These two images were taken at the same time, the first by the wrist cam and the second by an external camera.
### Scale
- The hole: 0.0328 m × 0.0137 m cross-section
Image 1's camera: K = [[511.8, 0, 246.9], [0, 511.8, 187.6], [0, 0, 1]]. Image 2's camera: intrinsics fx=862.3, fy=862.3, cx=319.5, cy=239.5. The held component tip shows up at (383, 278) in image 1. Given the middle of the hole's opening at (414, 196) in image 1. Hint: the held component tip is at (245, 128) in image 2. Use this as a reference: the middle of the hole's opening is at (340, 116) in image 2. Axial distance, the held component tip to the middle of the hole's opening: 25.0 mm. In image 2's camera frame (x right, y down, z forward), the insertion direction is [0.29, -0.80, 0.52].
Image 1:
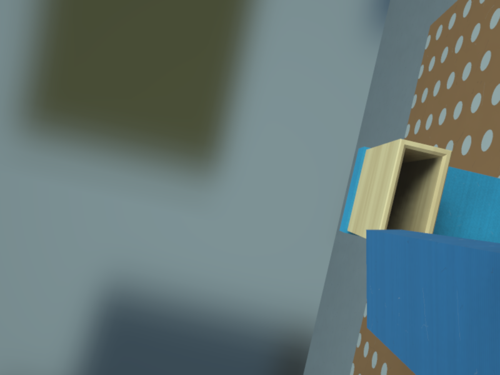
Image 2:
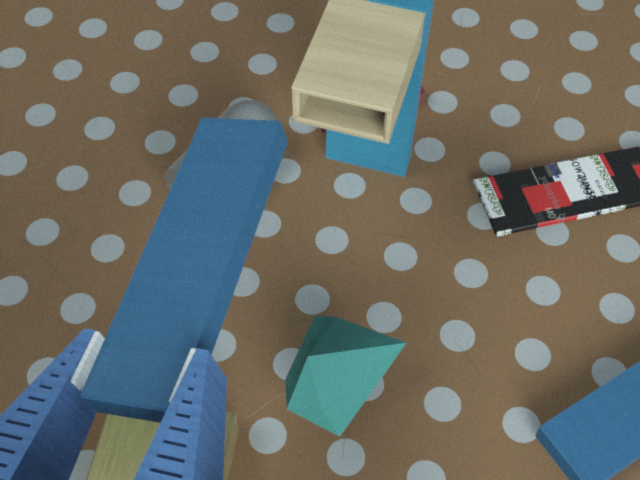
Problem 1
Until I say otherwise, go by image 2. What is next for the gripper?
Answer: Tilt the held component's back end 2 degrees left, pivoting on its tip. Roll it 13 degrees clockwise, as seen from its back end. Move the held component 30.1 mm right and 3.7 mm farther from the camera. Then slide it straight in.
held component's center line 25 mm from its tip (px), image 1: (409, 291)
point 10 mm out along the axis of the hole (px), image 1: (424, 197)
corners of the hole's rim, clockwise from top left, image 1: (406, 147), (443, 156), (422, 246), (385, 237)
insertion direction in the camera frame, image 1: [0.00, 0.00, 1.00]
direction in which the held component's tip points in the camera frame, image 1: [-0.01, 0.04, 1.00]
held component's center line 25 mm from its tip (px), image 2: (223, 183)
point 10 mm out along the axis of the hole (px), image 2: (333, 136)
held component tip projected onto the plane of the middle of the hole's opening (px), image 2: (268, 78)
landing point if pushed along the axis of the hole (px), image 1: (364, 265)
